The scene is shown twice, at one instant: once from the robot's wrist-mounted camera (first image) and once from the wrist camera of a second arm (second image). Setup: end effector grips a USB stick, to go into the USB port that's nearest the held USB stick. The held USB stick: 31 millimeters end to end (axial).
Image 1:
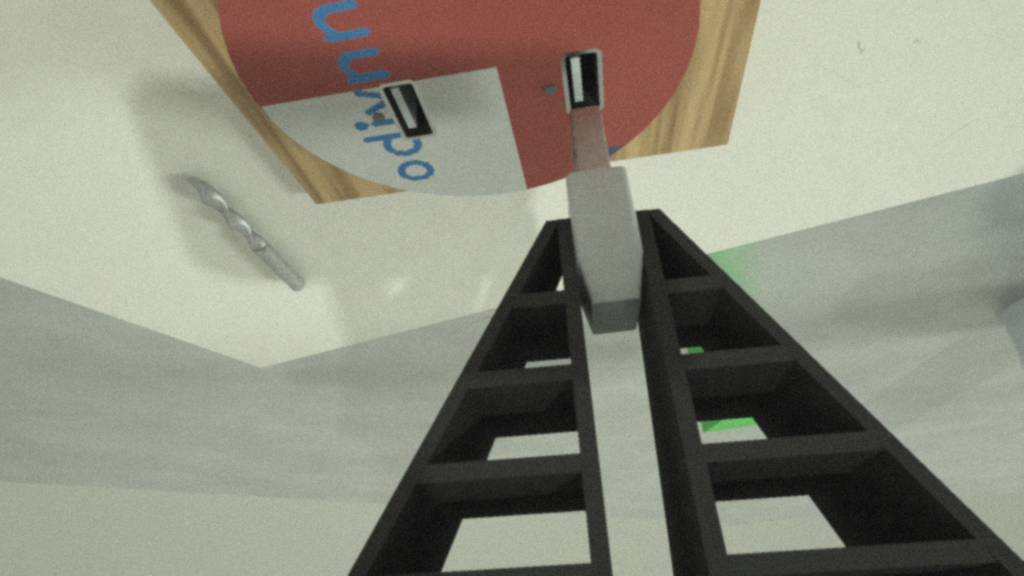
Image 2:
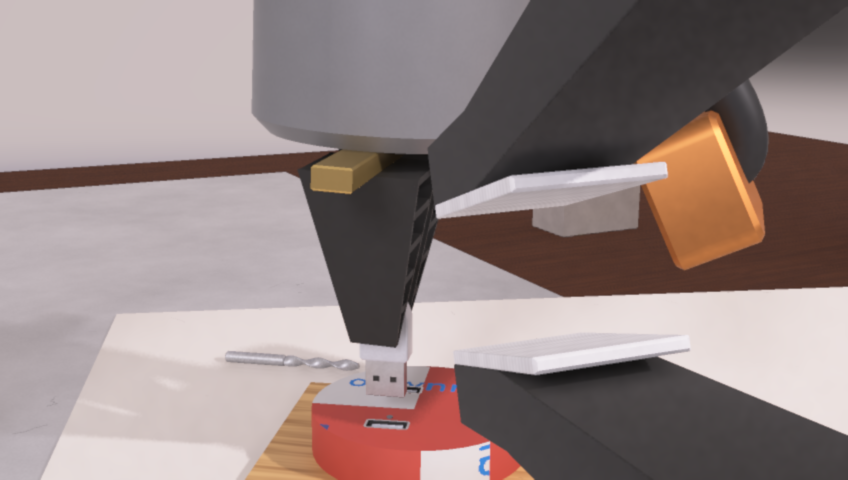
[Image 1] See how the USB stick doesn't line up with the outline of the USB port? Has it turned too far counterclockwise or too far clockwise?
clockwise

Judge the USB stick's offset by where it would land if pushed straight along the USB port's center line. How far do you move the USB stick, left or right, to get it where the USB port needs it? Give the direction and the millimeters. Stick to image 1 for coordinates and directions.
1 mm right

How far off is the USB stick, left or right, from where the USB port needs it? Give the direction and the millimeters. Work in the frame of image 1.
1 mm left

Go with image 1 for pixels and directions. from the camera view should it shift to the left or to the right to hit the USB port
to the right
